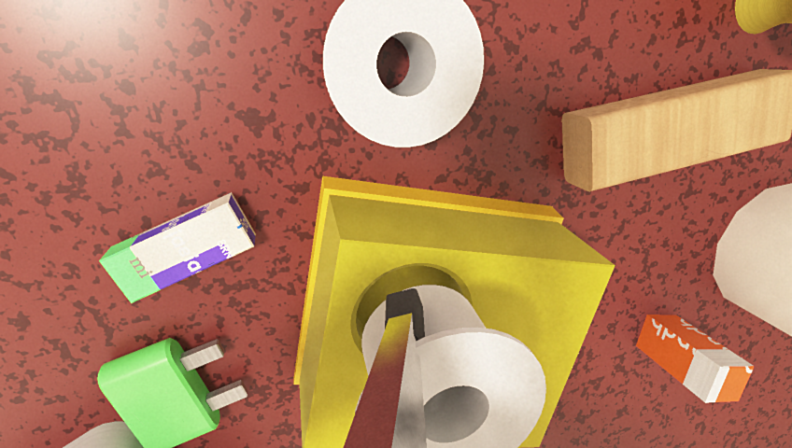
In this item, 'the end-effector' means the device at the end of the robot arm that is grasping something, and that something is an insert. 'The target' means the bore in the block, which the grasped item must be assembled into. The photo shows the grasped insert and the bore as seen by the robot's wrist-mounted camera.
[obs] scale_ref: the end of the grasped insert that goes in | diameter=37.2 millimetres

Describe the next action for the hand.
It's lined up and straight, so guide it straight in.
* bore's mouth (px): [413, 318]
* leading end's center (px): [420, 336]
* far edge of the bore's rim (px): [429, 358]
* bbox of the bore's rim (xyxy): [356, 268, 466, 363]
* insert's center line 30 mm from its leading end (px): [450, 407]
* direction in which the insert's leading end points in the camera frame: [-0.22, -0.40, 0.89]
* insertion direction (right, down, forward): [-0.22, -0.40, 0.89]
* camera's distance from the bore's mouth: 16.0 cm
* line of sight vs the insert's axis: 40.1°
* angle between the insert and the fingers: 13.5°
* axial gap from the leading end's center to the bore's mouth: 0.010 m
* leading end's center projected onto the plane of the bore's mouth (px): [413, 318]
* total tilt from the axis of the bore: 0.0°
